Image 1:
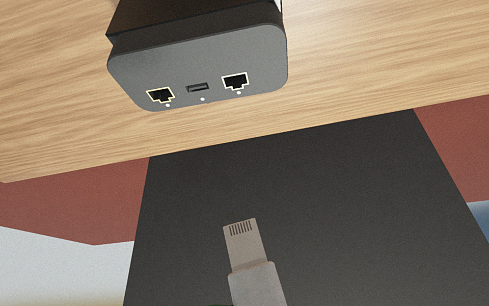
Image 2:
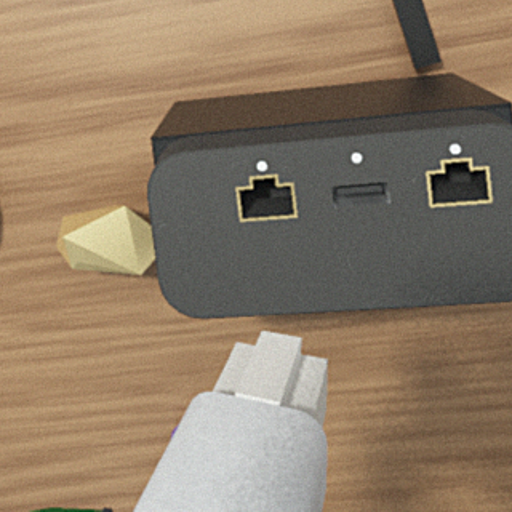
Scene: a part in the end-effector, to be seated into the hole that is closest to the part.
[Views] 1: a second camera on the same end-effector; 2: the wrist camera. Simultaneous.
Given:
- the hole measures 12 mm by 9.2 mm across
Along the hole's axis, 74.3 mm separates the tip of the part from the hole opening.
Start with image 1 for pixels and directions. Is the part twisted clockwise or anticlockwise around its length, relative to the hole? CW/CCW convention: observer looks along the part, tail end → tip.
clockwise
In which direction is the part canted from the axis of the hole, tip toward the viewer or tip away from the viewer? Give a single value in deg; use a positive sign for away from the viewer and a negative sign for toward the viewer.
2
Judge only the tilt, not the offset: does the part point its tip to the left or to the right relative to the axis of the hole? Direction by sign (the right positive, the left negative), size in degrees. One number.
-12
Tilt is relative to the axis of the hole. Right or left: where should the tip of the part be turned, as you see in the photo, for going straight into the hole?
right
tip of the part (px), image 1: (239, 224)
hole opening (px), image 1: (235, 80)
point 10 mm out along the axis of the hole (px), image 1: (236, 94)
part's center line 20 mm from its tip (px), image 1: (255, 285)
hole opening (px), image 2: (266, 202)
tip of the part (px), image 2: (281, 374)
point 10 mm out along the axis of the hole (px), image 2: (266, 216)
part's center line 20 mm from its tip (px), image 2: (245, 476)
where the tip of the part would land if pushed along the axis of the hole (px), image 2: (271, 200)
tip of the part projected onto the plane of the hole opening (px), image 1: (233, 81)
